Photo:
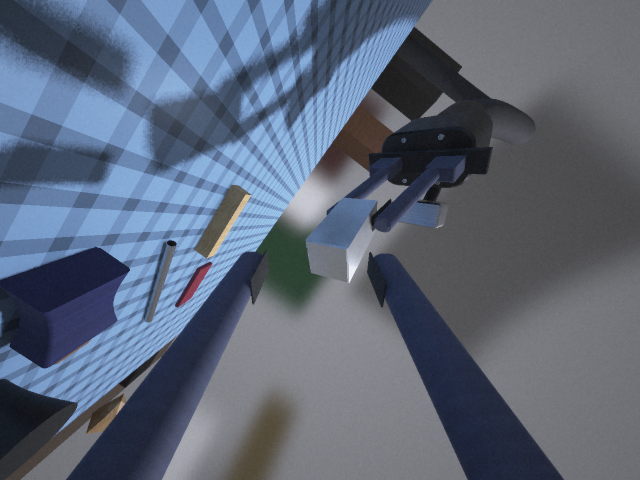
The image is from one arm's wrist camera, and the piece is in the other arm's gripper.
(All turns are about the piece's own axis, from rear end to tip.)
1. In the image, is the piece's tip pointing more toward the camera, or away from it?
toward
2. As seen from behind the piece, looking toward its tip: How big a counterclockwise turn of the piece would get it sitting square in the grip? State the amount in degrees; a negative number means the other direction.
-6
